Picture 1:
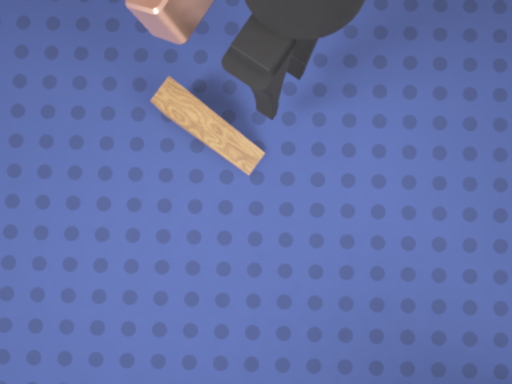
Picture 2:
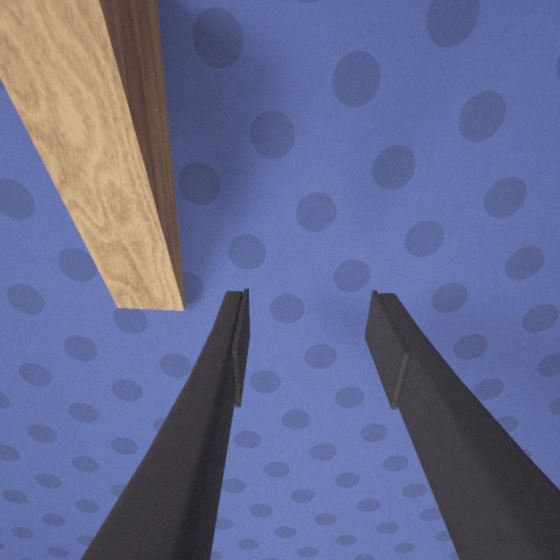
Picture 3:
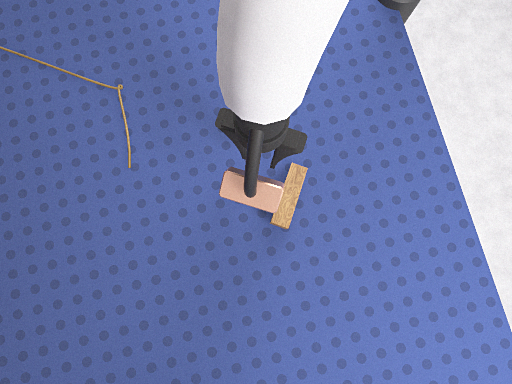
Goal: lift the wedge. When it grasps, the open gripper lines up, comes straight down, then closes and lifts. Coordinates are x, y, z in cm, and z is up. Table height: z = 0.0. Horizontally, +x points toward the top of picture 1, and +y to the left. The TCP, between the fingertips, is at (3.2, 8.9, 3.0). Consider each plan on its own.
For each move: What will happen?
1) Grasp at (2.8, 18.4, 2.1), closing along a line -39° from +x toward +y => It's held firmly, and lifts cleanly.
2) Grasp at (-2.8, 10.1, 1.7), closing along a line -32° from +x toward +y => The fingers miss it, and close on air.
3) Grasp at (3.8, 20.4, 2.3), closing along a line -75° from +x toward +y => A finger hits the wedge on the way in.
